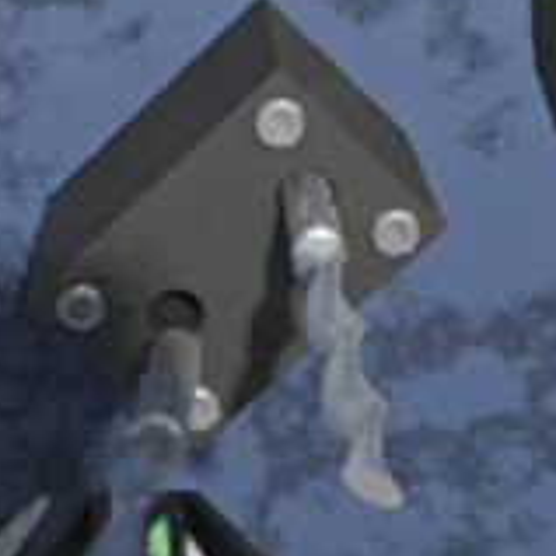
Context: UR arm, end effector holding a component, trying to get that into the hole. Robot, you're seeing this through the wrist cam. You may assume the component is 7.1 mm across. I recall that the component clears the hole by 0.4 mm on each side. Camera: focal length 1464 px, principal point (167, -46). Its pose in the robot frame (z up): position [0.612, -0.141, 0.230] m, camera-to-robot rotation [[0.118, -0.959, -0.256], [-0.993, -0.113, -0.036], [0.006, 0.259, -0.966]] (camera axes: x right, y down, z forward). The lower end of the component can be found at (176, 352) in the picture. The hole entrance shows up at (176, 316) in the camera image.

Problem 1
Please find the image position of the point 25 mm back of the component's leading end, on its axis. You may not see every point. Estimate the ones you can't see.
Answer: (164, 406)

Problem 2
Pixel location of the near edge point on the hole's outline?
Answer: (175, 291)

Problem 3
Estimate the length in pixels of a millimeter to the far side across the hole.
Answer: 6.2

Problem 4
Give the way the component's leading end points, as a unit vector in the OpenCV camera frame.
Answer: [0.07, 0.00, 1.00]

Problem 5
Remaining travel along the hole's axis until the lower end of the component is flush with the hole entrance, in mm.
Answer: 7 mm

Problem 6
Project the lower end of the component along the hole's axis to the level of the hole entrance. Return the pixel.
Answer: (175, 327)

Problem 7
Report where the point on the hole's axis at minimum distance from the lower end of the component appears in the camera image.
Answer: (177, 341)

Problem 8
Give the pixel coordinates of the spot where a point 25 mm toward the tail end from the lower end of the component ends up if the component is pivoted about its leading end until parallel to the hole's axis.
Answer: (178, 456)

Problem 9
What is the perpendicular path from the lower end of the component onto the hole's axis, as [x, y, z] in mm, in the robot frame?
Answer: [1.7, 0.1, 0.0]

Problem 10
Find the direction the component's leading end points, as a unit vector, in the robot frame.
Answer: [-0.25, -0.10, -0.96]

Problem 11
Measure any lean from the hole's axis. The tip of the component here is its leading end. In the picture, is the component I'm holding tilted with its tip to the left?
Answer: No

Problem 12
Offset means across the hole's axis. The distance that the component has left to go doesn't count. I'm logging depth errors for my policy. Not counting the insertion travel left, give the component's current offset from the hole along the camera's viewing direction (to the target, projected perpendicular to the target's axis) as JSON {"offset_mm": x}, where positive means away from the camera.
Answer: {"offset_mm": 2}

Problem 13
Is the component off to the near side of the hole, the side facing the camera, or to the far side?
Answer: far

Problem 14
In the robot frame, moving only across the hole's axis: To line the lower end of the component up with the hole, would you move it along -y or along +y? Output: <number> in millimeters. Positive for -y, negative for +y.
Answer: 0

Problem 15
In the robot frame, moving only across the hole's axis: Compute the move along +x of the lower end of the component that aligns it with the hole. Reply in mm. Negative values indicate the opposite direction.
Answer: 2

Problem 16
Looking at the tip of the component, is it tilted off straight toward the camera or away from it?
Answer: Away

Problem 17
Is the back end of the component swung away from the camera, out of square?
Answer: No
